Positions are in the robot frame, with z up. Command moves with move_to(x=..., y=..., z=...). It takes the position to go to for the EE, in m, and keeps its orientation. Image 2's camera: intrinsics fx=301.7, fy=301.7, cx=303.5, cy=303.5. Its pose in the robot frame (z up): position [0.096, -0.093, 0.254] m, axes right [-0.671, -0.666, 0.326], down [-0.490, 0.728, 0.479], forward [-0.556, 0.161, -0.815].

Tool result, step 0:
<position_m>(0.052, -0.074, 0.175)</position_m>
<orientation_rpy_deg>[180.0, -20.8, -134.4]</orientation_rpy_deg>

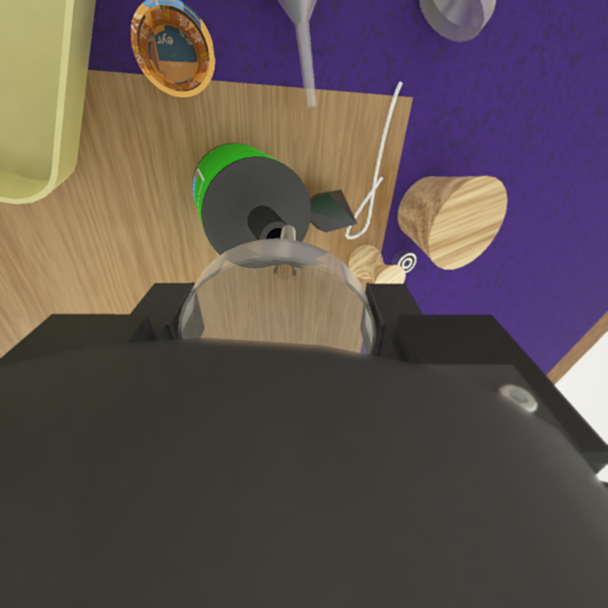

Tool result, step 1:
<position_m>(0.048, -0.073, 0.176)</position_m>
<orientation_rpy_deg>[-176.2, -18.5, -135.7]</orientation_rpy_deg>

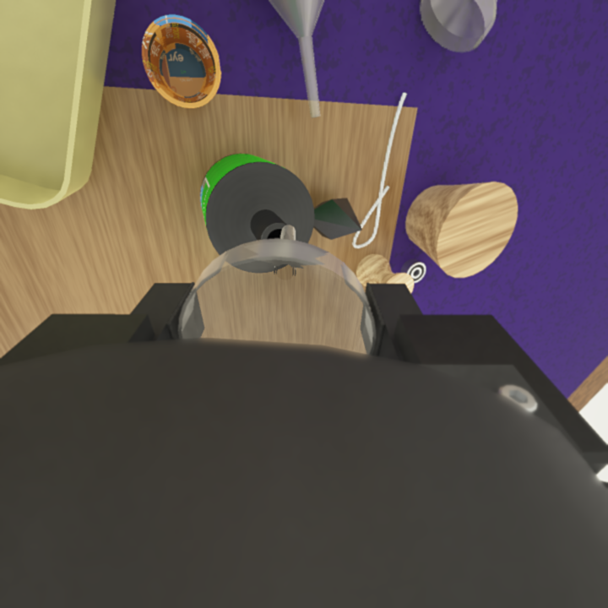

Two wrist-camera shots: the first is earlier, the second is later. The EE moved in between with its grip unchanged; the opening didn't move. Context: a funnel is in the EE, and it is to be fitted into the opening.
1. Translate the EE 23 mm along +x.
move_to(x=0.071, y=-0.073, z=0.176)

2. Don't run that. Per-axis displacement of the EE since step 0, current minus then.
(-0.004, 0.001, 0.001)

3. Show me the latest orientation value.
[-176.2, -18.5, -135.7]
